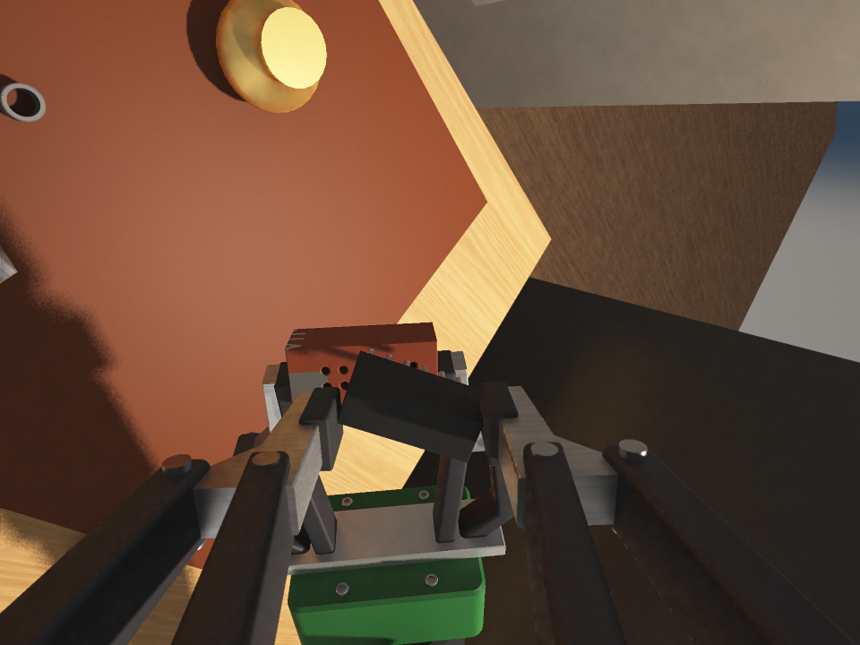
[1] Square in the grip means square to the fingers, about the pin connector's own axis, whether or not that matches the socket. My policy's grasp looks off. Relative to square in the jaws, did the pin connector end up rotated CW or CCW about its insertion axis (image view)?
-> CW

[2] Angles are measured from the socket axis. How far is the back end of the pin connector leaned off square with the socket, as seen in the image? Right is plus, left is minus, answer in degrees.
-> -4°

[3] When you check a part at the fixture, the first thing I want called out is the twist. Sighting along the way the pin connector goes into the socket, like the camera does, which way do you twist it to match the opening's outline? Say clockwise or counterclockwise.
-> counterclockwise

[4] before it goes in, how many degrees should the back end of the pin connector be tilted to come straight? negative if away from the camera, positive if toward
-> -3°

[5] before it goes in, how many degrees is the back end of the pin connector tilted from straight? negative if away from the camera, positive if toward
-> +3°

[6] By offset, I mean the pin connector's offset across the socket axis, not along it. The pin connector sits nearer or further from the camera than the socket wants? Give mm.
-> Nearer, 4 mm.

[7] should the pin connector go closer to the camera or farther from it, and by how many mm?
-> farther from the camera, 4 mm

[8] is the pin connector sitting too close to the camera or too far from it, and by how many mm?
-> too close to the camera, 4 mm

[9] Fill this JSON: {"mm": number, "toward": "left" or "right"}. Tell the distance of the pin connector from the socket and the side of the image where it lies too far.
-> {"mm": 12, "toward": "right"}

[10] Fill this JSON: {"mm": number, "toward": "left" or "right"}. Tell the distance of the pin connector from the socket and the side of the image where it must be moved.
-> {"mm": 12, "toward": "left"}
